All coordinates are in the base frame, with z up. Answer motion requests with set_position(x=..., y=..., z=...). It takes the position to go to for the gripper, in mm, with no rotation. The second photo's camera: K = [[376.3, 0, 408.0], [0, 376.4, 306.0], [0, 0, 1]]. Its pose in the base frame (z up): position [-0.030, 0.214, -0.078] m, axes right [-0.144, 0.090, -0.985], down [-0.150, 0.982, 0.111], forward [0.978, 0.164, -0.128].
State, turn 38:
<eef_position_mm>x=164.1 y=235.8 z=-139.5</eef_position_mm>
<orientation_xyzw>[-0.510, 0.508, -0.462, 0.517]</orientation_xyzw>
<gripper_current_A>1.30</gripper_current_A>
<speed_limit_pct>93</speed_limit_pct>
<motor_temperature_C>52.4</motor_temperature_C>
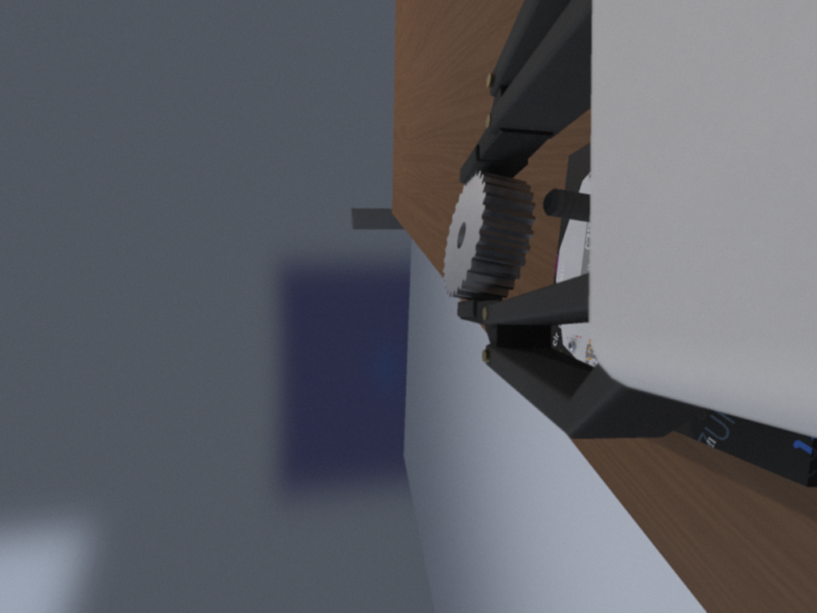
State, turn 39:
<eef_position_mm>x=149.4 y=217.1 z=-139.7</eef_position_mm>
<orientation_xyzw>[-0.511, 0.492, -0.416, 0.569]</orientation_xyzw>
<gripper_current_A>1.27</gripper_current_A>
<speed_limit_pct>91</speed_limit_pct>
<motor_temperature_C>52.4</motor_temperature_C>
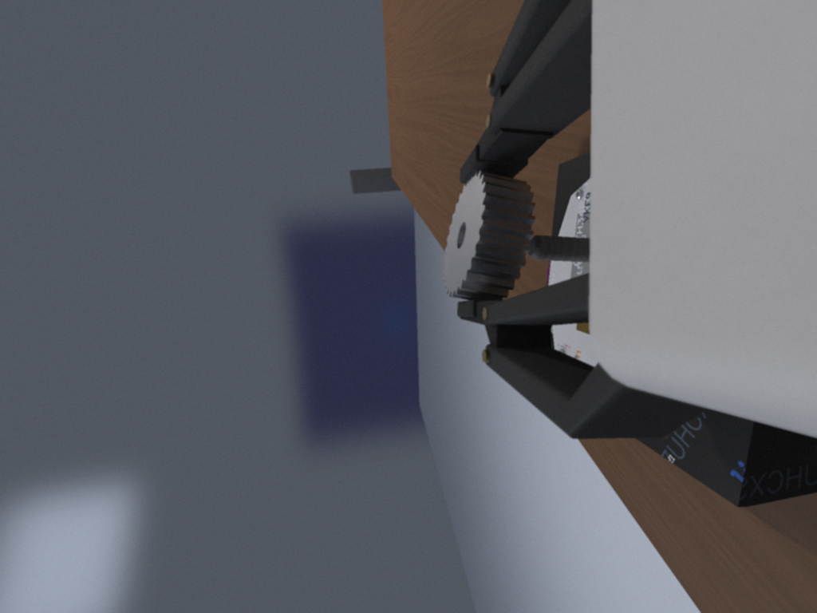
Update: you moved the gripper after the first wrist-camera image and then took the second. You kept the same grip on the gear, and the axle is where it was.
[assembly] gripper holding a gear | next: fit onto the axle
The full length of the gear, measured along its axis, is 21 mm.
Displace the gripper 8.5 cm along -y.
set_position(x=149.4, y=132.1, z=-139.7)
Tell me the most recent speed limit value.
91%
